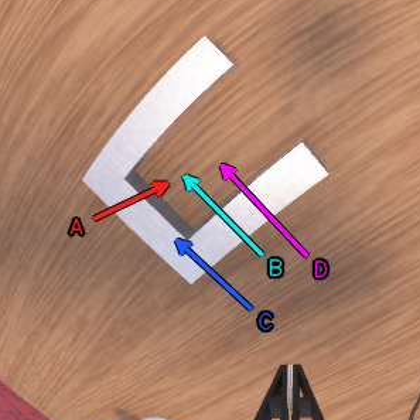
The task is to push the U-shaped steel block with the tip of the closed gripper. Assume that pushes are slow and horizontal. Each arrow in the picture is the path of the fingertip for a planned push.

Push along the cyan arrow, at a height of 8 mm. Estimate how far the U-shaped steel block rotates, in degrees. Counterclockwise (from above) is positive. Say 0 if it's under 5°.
0
